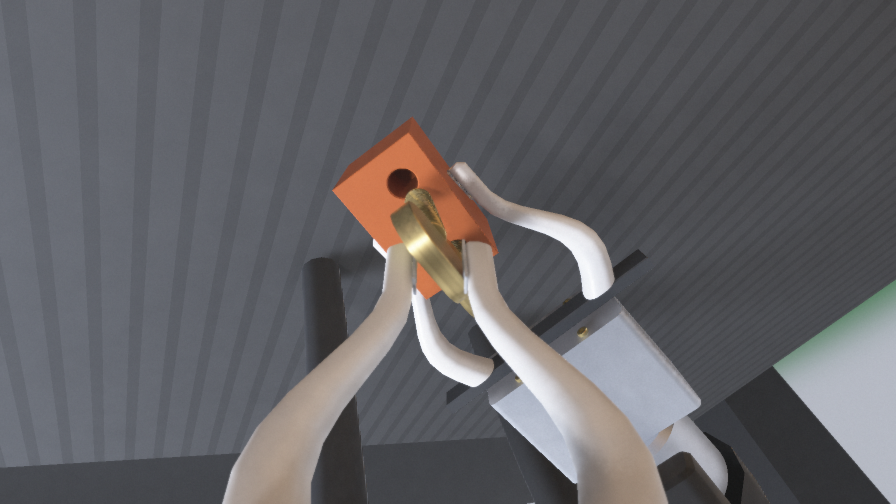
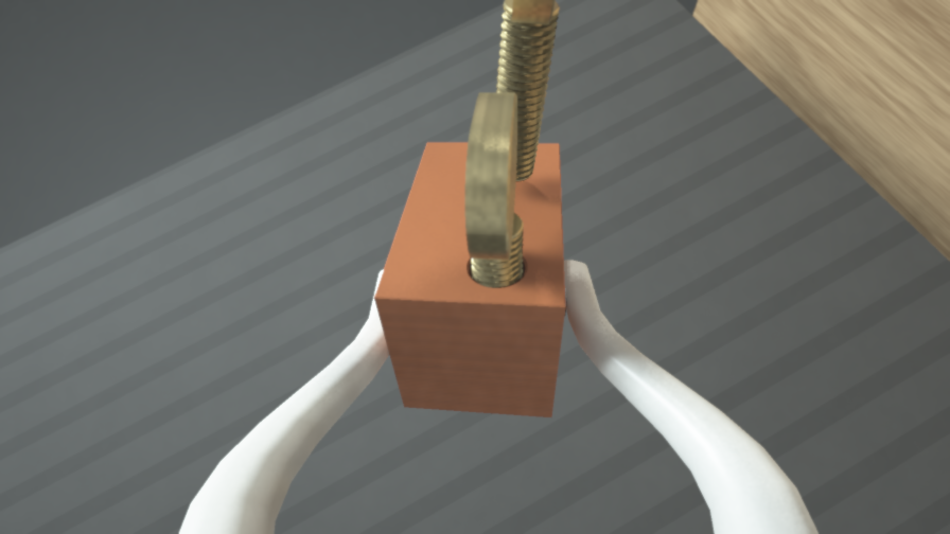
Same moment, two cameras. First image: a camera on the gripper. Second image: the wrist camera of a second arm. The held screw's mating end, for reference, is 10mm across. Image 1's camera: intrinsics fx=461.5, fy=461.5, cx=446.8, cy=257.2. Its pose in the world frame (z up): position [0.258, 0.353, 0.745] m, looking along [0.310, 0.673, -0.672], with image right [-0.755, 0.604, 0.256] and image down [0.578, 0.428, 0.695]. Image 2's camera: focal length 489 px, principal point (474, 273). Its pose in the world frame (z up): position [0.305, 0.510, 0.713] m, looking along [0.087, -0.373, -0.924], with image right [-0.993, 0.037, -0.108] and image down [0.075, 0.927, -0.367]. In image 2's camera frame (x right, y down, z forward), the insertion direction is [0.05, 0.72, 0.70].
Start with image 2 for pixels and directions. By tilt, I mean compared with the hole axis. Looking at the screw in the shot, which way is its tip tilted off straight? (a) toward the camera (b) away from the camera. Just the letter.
b
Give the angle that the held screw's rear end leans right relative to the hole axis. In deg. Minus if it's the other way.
5.2
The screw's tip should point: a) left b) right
b
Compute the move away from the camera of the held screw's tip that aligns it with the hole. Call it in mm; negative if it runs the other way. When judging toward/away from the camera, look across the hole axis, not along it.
7
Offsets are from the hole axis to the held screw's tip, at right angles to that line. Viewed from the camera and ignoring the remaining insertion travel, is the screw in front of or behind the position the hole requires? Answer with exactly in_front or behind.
in_front
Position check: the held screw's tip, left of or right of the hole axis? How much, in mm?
1 mm right
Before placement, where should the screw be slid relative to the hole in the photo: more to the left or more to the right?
It should be slid more to the left.
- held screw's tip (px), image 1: (418, 201)
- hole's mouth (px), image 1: (402, 183)
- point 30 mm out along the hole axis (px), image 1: (397, 211)
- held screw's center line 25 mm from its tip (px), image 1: (426, 226)
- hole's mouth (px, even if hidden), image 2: (507, 169)
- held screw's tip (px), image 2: (511, 169)
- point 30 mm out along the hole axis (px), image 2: (507, 39)
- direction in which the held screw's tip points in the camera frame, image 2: [-0.04, 0.66, 0.75]
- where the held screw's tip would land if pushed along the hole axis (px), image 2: (511, 187)
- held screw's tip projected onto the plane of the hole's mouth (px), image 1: (418, 197)
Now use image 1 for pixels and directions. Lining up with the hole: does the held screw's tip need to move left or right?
left
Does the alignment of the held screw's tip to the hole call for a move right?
no
